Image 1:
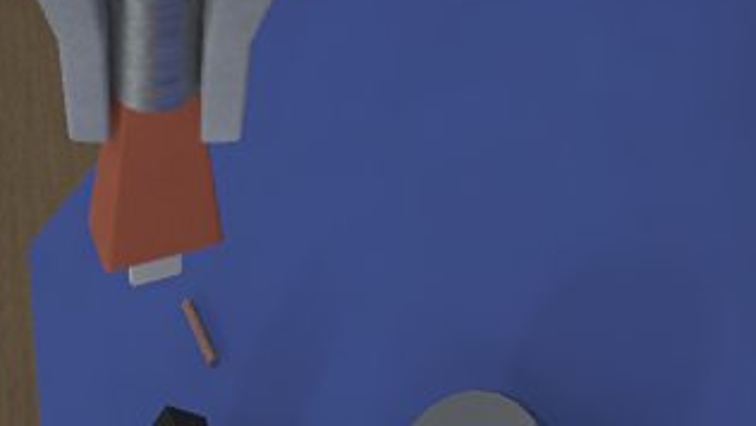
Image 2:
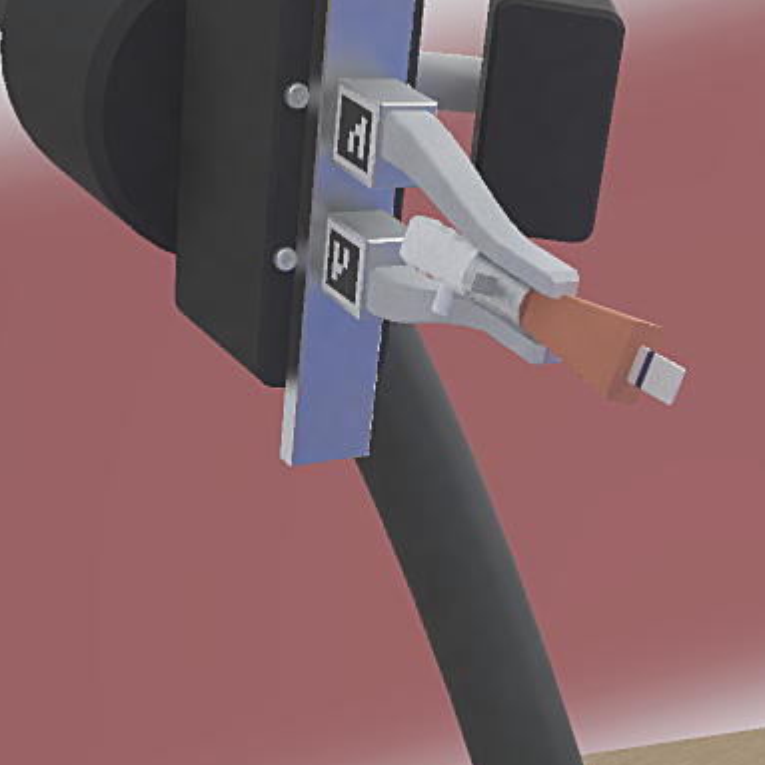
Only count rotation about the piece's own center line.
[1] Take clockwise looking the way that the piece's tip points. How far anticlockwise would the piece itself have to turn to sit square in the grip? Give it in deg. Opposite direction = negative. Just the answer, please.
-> -17.3
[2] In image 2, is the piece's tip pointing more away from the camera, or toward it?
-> Toward
